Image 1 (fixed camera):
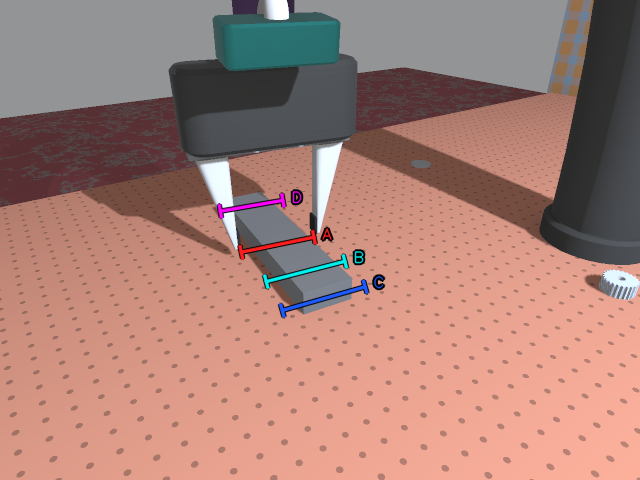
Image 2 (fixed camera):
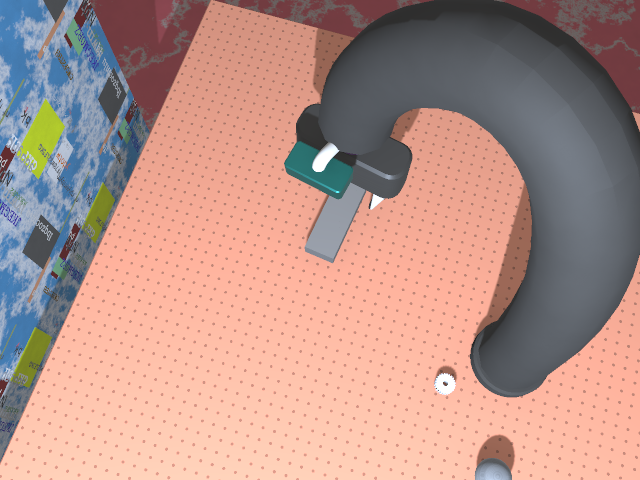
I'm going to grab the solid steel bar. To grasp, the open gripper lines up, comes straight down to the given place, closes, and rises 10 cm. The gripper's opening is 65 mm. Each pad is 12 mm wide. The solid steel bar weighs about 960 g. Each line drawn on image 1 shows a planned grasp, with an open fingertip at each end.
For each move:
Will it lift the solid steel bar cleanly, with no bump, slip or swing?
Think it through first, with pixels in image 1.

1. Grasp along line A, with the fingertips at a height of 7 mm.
Open fingertips: (241, 252) and (313, 237)
Way in: clear.
The fingers overlap it by 11 mm from their tips.
Width at the pads: 39 mm
Once gripped, the pads press on it about 5° from head-on.
Weight: about 960 g
Center of mass: (278, 241), 1 mm horizontally from the middle of where it's gripped
The pads can hold that.
Answer: Yes
